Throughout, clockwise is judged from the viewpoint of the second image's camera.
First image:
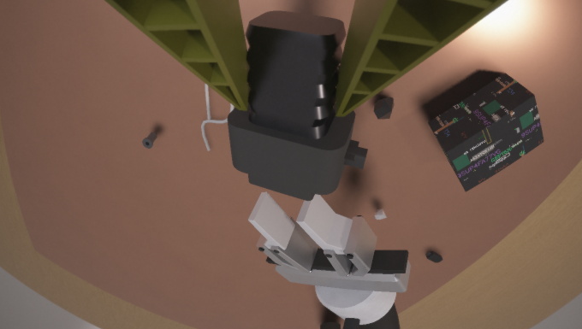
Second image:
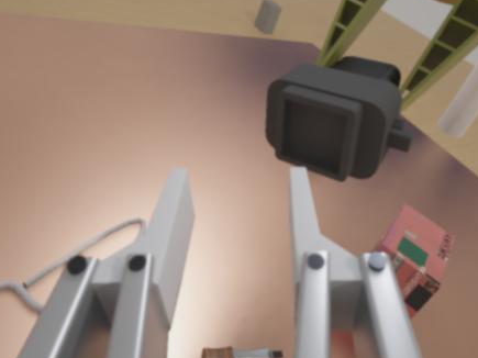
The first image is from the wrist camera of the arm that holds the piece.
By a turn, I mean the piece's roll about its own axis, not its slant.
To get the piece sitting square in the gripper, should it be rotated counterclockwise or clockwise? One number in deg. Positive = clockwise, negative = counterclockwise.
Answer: 17
